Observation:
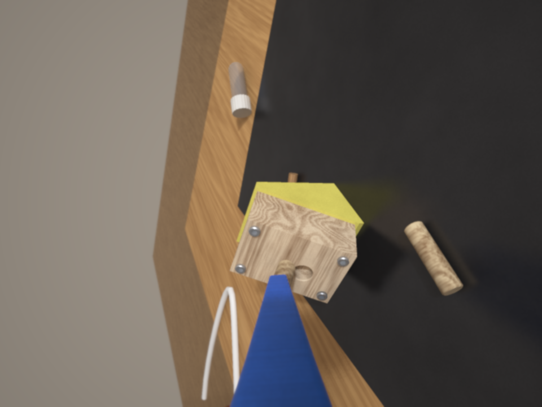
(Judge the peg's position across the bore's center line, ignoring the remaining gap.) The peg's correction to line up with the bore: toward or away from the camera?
Away

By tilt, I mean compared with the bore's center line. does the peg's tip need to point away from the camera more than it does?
no

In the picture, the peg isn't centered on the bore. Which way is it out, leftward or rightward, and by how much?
Leftward, 9.0 mm

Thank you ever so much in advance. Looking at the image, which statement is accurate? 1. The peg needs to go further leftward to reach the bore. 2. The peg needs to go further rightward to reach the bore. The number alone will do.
2
